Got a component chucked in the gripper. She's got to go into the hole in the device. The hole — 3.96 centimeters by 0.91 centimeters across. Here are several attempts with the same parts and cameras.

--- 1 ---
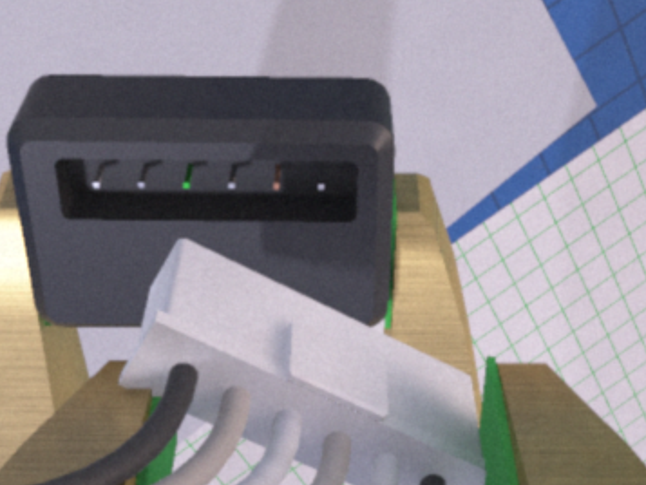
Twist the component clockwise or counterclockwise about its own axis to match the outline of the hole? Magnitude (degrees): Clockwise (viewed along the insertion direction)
Counterclockwise, 29.3 deg

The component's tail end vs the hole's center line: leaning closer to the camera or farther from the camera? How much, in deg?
Closer, 0.9 deg

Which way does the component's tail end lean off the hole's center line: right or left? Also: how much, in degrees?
Left, 0.1 deg
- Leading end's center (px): (315, 334)
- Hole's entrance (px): (207, 191)
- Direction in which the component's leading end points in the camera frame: [-0.01, -0.60, 0.80]
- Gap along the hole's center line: 26.2 mm

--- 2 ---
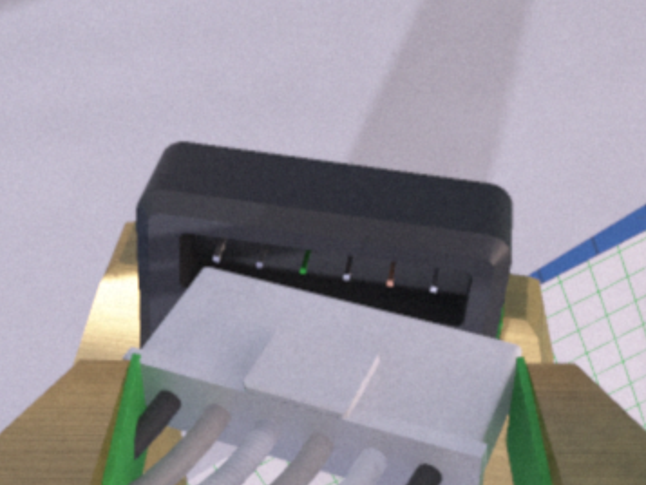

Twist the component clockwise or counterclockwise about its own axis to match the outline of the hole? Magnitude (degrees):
Clockwise, 4.3 deg

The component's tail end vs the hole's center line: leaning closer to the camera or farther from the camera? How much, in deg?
Farther, 7.4 deg

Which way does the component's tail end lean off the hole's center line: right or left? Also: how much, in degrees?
Left, 13.7 deg
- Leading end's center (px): (357, 331)
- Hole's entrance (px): (323, 280)
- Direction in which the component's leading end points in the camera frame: [0.37, -0.65, 0.67]
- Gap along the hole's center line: 21.8 mm

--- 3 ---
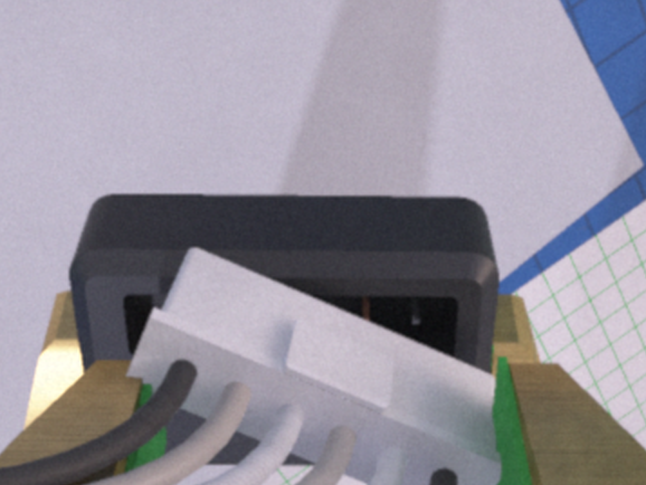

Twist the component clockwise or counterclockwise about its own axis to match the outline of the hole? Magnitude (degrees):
Counterclockwise, 22.9 deg

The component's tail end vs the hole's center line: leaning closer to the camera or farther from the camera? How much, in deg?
Closer, 4.1 deg

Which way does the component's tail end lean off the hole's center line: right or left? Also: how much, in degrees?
Left, 5.6 deg
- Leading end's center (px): (332, 339)
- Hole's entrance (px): (291, 327)
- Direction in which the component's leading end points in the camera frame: [0.09, -0.54, 0.84]
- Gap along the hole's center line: 2.5 mm

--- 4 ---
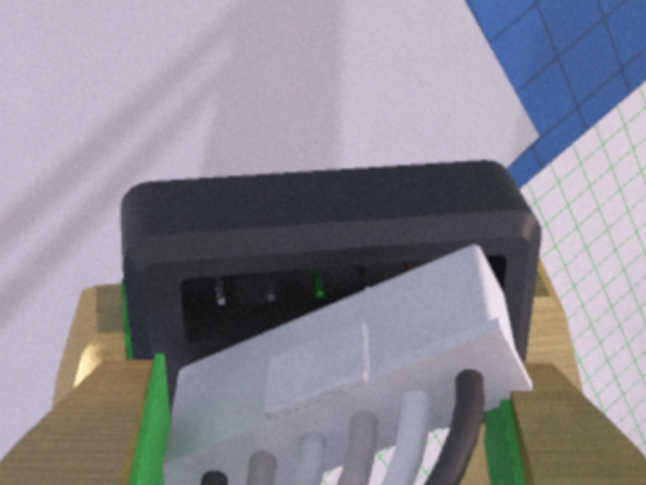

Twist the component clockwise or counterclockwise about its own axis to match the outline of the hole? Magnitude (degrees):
Clockwise, 27.3 deg

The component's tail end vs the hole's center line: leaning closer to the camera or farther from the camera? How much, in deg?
Closer, 2.4 deg

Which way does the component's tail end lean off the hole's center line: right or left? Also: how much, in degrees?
Left, 9.0 deg
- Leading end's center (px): (337, 334)
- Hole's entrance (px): (346, 298)
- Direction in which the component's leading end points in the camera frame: [-0.01, -0.60, 0.80]
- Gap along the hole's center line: 5.9 mm

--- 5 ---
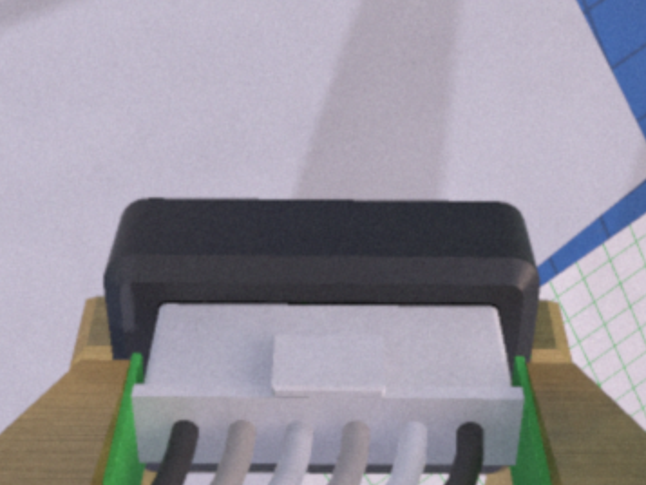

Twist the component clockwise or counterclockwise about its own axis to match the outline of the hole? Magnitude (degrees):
0.0 deg

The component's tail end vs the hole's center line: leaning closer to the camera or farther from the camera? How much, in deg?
0.0 deg

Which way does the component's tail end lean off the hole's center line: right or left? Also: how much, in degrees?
0.0 deg
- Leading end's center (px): (328, 334)
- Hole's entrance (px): (328, 333)
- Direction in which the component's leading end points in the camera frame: [-0.01, -0.60, 0.80]
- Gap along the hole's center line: 0.2 mm

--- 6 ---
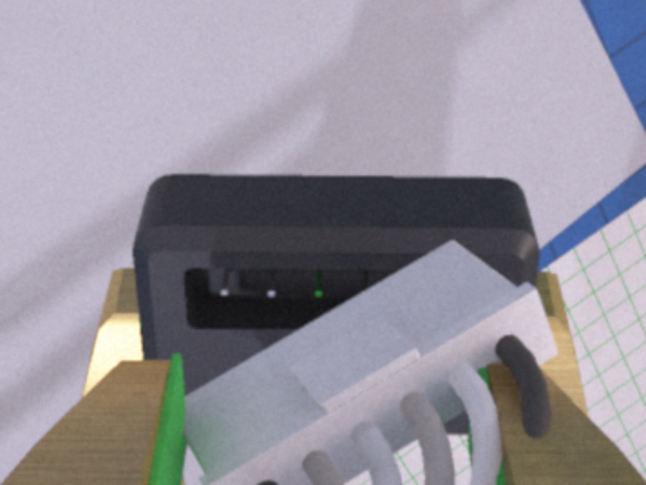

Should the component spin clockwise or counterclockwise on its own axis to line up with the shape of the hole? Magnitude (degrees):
Clockwise, 22.0 deg

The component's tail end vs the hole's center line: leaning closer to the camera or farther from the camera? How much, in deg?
Closer, 9.3 deg

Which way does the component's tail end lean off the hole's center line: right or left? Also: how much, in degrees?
Right, 21.8 deg
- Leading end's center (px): (326, 348)
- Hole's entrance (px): (342, 300)
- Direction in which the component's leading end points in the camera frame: [-0.38, -0.43, 0.82]
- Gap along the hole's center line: 11.7 mm

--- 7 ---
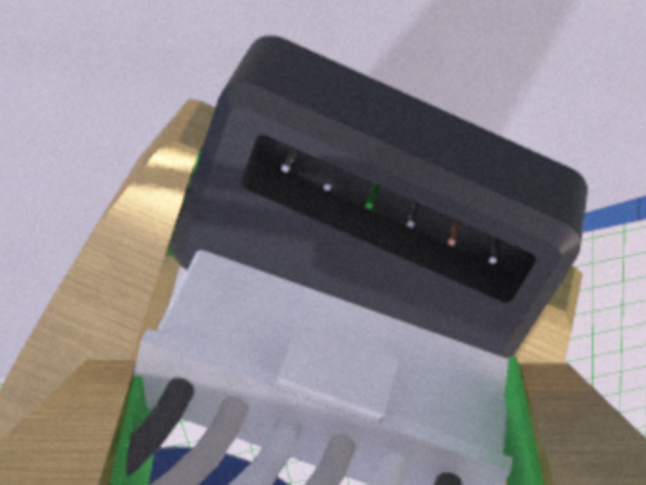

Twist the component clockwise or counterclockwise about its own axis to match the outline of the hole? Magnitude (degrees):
Clockwise, 4.1 deg

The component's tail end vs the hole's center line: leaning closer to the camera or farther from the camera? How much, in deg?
Closer, 0.9 deg

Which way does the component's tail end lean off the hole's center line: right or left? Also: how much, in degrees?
Right, 1.0 deg
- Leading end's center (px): (349, 331)
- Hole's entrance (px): (387, 221)
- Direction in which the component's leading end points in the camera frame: [0.20, -0.64, 0.74]
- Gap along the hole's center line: 23.3 mm

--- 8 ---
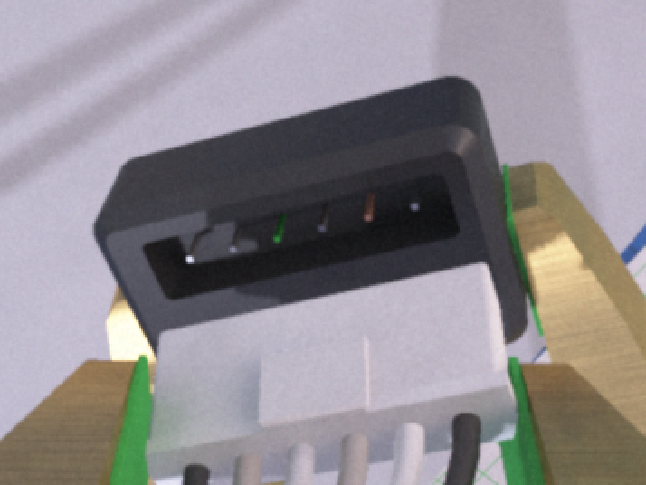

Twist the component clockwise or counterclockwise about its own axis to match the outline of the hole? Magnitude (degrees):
Counterclockwise, 1.4 deg

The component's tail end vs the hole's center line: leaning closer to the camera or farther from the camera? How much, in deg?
Farther, 11.4 deg

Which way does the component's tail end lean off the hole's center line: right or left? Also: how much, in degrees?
Right, 7.5 deg
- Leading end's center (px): (327, 320)
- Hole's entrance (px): (298, 240)
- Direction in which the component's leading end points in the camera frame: [-0.01, -0.78, 0.63]
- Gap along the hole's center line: 14.3 mm
